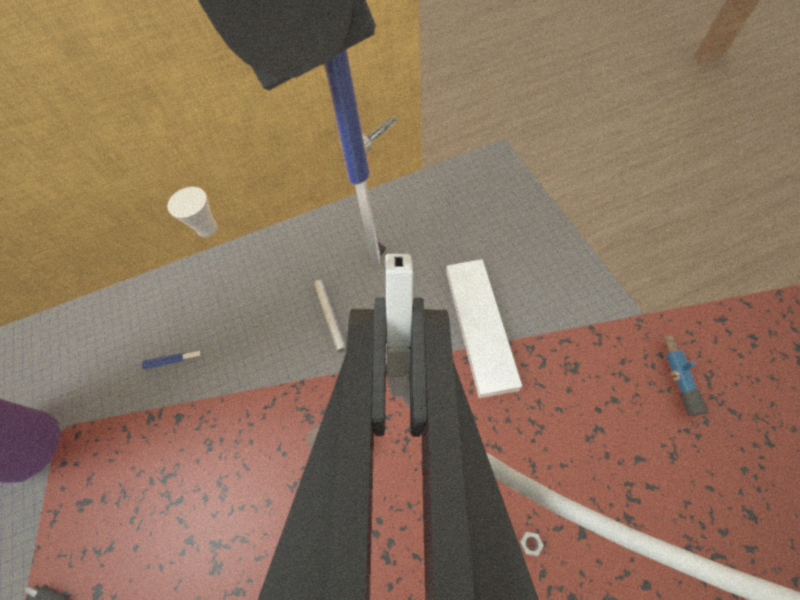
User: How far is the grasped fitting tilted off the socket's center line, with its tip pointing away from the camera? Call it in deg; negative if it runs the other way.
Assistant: 5
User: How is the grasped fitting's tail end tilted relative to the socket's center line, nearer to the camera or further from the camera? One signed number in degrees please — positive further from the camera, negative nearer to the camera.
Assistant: -5
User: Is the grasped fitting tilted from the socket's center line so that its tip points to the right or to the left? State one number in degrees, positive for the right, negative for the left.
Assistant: 8
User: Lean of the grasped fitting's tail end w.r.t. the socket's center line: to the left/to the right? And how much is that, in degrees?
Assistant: left, 8 deg
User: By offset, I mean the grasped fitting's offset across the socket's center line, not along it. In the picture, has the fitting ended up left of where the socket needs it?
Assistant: Yes
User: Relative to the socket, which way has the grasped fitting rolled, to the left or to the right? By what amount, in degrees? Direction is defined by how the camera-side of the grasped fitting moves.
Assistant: 0 deg
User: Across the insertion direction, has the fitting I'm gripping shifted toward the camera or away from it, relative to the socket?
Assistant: It has shifted toward the camera.
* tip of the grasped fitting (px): [375, 259]
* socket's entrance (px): [398, 261]
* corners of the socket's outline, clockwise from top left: [394, 256], [402, 256], [403, 266], [394, 267]
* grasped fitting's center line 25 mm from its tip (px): [344, 103]
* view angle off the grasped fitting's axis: 61 deg
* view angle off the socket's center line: 65 deg
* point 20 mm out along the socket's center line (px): [399, 142]
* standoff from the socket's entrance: 1.2 mm
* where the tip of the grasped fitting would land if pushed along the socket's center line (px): [375, 265]
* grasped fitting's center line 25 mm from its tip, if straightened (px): [371, 99]
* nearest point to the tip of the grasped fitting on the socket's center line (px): [398, 255]
